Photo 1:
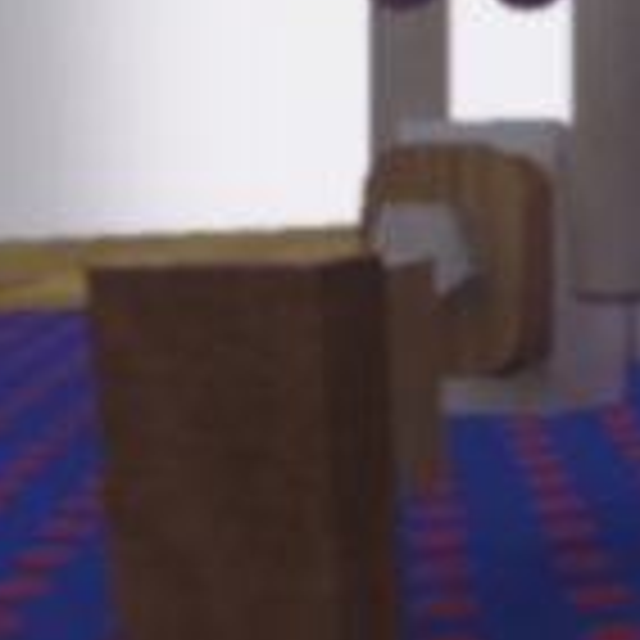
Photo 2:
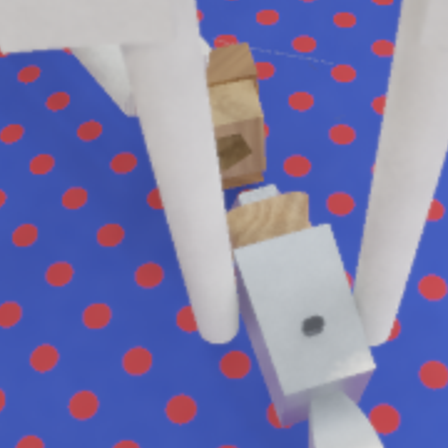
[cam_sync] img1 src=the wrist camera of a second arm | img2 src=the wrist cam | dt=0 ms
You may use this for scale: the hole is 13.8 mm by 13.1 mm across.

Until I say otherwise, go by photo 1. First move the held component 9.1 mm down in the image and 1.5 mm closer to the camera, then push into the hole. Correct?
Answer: Not yet. Tilt the held component's tail end 7 degrees up in the image and 6 degrees closer to the camera, pivoting on its tip. Then make that move, and guide it straight in.
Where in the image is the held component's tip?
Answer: (414, 255)
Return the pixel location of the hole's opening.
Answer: (345, 367)
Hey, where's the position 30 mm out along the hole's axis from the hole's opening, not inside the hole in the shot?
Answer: (484, 328)
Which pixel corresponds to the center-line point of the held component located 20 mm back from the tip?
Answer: (485, 266)
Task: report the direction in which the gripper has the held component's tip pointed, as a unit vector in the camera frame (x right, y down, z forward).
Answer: [-0.39, -0.07, -0.92]
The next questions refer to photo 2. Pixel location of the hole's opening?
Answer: (223, 152)
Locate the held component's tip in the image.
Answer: (256, 200)
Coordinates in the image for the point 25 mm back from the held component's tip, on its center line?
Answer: (292, 306)
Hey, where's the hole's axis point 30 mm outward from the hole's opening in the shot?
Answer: (252, 258)
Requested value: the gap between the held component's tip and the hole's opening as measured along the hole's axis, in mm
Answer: 21.2
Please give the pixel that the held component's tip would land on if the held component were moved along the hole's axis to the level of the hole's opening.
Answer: (235, 126)
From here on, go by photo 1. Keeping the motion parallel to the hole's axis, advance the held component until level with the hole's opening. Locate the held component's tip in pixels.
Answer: (309, 274)
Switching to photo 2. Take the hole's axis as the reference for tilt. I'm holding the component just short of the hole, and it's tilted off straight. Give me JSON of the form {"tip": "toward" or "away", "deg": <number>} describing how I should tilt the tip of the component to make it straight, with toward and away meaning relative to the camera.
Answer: {"tip": "away", "deg": 9}
